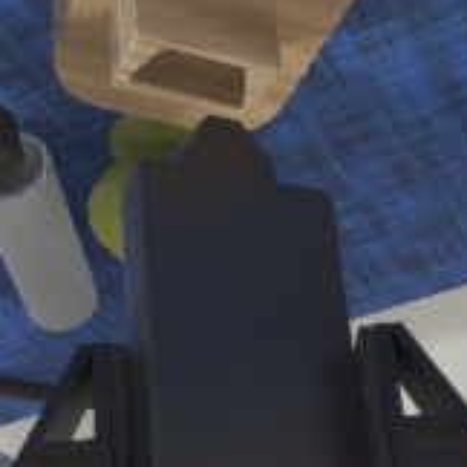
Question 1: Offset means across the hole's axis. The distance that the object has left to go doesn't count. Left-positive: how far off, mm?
-2.9 mm

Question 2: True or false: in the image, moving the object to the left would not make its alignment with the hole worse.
True
